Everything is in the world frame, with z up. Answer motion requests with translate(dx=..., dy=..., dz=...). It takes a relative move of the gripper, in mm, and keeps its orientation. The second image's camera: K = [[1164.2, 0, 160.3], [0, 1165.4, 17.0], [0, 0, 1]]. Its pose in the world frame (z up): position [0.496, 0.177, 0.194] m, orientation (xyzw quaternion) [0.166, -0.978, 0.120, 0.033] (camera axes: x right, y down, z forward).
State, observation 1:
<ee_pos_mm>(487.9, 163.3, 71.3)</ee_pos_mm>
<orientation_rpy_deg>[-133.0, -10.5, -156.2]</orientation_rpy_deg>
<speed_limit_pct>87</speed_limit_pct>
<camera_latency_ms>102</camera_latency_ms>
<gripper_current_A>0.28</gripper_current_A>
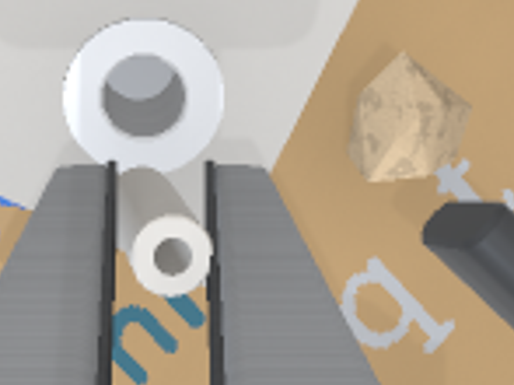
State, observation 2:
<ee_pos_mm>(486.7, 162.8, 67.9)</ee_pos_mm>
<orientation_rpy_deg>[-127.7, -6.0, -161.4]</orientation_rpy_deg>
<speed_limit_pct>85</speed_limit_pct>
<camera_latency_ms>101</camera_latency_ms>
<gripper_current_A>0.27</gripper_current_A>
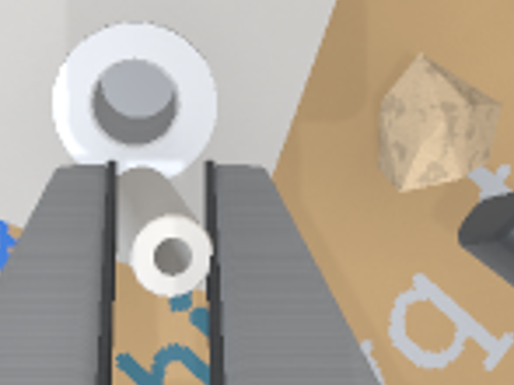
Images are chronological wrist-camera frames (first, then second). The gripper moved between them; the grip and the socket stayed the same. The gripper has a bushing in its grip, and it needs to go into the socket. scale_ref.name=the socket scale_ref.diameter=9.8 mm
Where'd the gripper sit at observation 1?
(487.9, 163.3, 71.3)
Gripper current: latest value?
0.27 A
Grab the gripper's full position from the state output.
(486.7, 162.8, 67.9)
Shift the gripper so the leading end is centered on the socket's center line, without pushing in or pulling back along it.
translate(dx=4.4, dy=-9.8, dz=3.2)
